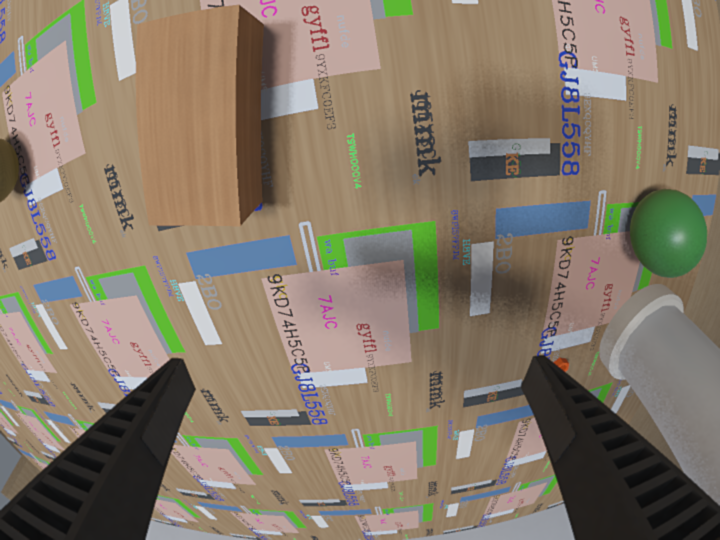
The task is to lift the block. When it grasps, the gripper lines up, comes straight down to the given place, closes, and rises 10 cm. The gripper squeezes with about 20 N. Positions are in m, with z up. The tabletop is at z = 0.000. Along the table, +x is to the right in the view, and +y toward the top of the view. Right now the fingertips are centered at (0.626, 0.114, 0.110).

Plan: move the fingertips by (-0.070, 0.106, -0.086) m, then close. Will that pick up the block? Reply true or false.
true
